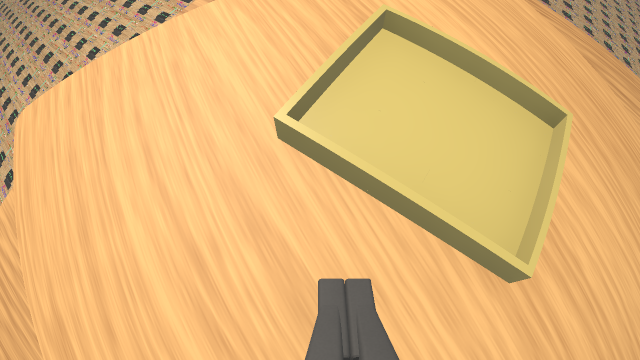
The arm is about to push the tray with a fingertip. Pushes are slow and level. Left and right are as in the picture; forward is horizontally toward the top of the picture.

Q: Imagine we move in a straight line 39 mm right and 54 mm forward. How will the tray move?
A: It slides along with almost no turn.

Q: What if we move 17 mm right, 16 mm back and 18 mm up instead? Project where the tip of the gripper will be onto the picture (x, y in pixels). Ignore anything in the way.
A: (400, 336)

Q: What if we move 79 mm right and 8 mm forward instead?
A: (519, 260)
